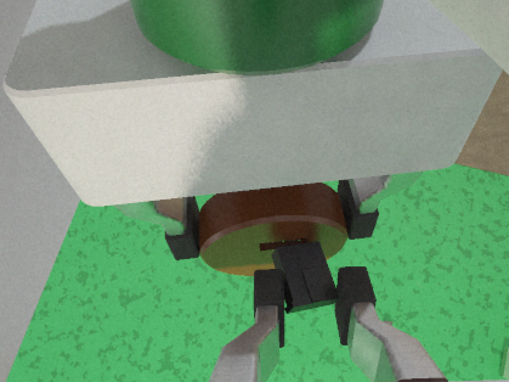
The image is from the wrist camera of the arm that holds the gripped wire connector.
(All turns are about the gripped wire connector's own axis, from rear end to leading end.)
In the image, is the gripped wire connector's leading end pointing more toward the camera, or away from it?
Away

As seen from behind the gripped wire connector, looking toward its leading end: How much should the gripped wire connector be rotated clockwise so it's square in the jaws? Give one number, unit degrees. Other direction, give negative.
-19
